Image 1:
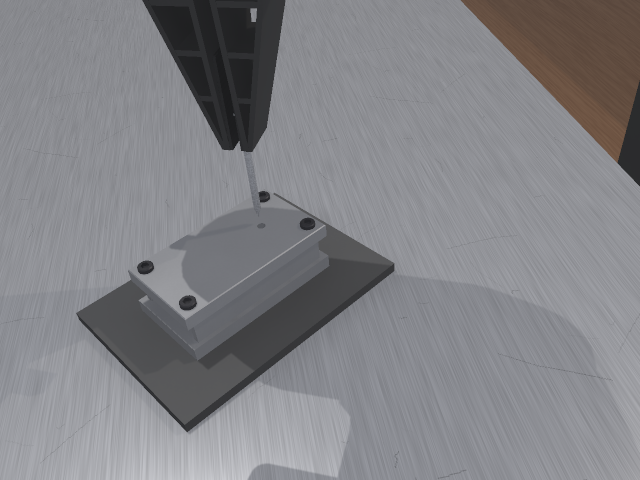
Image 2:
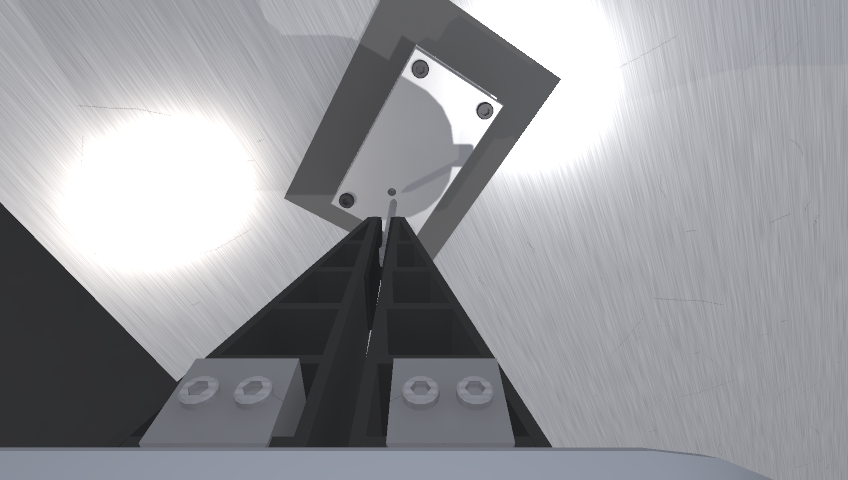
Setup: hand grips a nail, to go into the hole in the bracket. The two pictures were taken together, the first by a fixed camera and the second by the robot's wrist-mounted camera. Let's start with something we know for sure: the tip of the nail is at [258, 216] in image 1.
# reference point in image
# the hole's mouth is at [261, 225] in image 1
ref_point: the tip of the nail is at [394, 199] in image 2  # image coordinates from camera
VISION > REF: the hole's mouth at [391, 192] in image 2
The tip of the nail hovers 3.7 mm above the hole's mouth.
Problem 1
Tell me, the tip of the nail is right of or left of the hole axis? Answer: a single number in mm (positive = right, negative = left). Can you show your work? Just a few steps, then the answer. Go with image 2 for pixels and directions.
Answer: Leading end at [394, 199], hole at [391, 192]
Gap along the axis ≈ 3.7 mm
Pushed straight in, it lands at [394, 195]
Its miss has a component of 3.5 px right
Scale that way ≈ 2.3 px/mm
Offset = 3.5 / 2.3 = 1.5 mm
Final answer: 1.5

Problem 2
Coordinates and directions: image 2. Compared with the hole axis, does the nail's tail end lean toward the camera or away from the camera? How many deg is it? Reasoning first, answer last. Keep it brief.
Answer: Leading end at [394, 199]
10 mm back along its center line: [392, 207]
If it were straight, that would be at [392, 208]
The difference has a component of 0.3 px toward the camera
At about 2.24 px/mm, that's 0.3 / 2.24 = 0.1 mm
Its tail end leans asin(0.1 / 10) = 1° that way, so its leading end points away from the camera
Final answer: Toward, 1°
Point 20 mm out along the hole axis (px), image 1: [254, 188]
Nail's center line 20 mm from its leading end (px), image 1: [252, 178]
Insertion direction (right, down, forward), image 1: [0.07, 0.76, 0.65]
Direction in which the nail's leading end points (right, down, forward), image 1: [0.08, 0.75, 0.66]
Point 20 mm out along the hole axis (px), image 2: [388, 210]
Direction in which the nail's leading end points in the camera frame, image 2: [0.00, -0.45, 0.89]
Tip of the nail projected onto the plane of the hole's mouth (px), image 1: [260, 223]

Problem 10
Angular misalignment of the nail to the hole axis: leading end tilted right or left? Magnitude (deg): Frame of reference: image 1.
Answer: 0°
